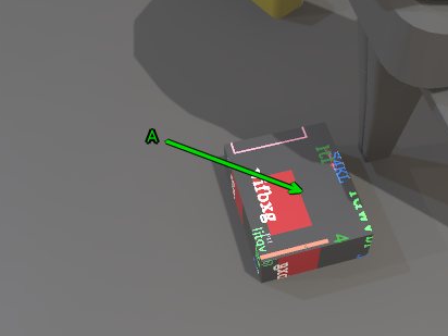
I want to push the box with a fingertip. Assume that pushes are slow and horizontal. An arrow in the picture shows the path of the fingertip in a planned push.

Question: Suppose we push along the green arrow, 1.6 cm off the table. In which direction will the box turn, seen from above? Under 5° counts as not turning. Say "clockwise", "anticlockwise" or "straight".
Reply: clockwise
